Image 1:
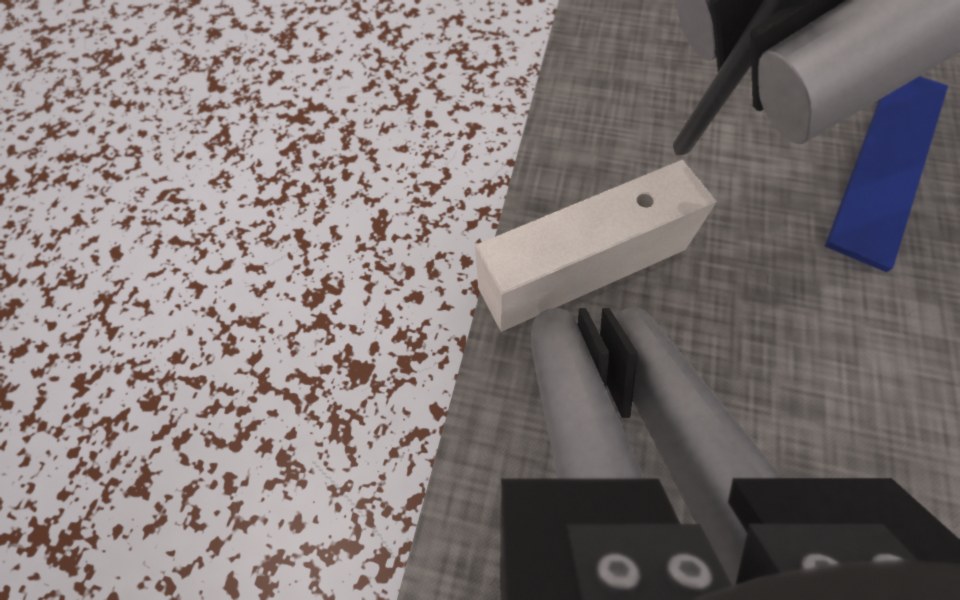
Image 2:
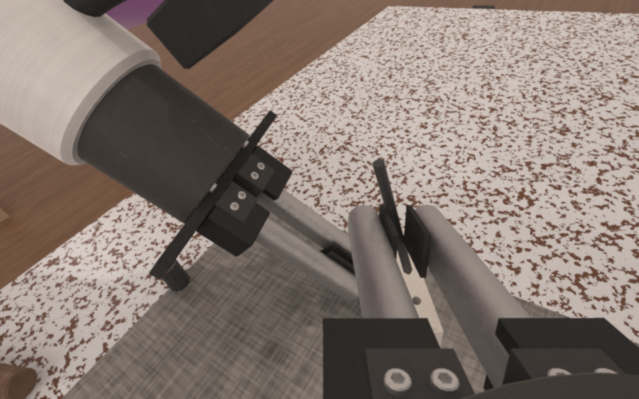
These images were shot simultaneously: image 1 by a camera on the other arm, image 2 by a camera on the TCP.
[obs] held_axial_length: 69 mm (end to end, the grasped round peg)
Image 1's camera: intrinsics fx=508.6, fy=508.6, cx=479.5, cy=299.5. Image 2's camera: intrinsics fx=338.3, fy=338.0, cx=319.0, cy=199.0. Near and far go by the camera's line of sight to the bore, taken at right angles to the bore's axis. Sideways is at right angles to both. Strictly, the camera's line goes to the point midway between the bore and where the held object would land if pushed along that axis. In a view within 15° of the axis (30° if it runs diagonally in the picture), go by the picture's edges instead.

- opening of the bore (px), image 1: (645, 199)
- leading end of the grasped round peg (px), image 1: (678, 152)
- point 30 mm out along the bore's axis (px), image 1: (678, 123)
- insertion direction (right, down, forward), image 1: [0.03, 0.42, 0.90]
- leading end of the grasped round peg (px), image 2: (408, 272)
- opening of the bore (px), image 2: (416, 300)
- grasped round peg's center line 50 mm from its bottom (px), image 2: (388, 200)
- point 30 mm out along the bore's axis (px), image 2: (419, 268)
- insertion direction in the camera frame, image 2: [0.15, 0.71, 0.69]
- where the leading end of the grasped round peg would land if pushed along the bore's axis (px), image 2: (407, 299)
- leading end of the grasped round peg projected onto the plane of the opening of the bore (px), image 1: (649, 213)

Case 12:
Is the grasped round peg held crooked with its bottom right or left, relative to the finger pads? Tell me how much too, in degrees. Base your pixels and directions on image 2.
right, 18.3 degrees

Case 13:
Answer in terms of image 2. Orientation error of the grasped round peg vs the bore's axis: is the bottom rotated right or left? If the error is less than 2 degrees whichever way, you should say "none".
right

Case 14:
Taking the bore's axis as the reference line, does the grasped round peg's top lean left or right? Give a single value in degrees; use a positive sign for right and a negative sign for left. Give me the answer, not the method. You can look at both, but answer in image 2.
-10.3

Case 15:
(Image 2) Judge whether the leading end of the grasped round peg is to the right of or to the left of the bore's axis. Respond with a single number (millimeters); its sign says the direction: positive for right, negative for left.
-4.8
